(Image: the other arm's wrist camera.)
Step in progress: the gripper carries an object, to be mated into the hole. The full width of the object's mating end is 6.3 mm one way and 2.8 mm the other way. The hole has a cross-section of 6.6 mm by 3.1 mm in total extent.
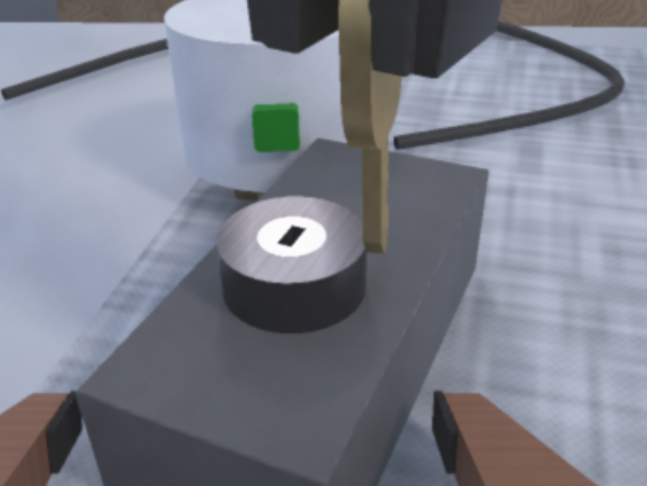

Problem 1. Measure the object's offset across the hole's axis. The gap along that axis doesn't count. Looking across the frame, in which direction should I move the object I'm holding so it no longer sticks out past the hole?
To the left.

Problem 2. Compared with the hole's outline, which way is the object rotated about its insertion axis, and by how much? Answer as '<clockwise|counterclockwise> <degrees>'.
counterclockwise 10

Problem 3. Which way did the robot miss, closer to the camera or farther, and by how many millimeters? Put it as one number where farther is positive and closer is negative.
-16.1 mm

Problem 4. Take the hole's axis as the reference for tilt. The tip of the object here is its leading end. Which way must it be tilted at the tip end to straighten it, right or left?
left

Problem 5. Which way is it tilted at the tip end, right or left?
right

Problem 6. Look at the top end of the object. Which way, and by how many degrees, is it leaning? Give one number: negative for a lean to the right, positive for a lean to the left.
+2°

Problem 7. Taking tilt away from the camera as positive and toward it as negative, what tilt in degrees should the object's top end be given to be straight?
-6°

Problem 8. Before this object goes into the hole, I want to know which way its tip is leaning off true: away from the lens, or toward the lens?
Toward the lens

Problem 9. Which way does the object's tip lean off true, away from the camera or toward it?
Toward
